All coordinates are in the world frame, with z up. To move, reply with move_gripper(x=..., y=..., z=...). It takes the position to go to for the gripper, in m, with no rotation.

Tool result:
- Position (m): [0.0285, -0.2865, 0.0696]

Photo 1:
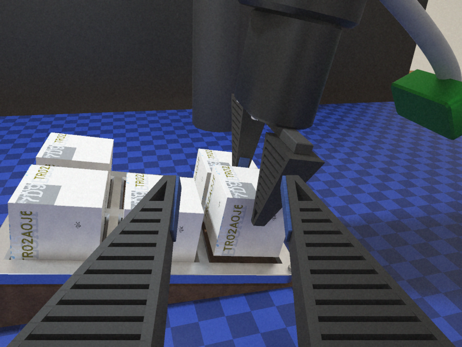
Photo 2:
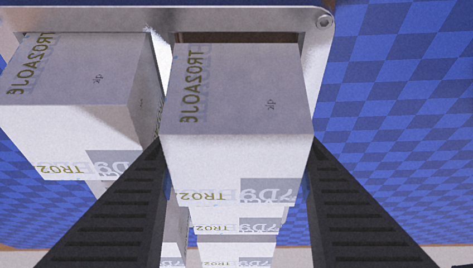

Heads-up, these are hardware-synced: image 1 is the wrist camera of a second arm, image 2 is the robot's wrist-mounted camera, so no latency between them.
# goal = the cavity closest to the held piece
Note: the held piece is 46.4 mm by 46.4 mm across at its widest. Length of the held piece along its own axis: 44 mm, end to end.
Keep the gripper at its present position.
move_gripper(x=0.0285, y=-0.2865, z=0.0696)
